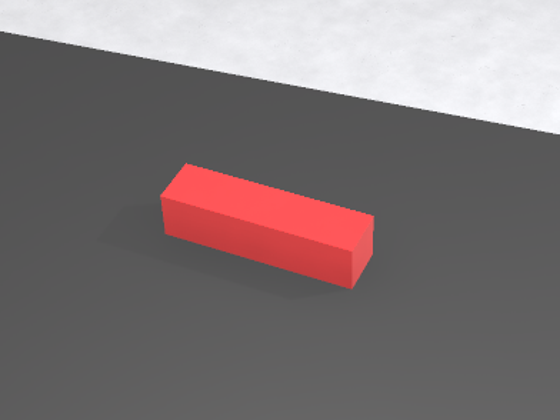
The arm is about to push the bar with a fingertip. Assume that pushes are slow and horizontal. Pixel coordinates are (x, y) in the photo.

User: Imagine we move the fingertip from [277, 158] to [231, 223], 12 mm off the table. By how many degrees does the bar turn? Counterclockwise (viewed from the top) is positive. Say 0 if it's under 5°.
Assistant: 30

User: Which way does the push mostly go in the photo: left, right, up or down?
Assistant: down
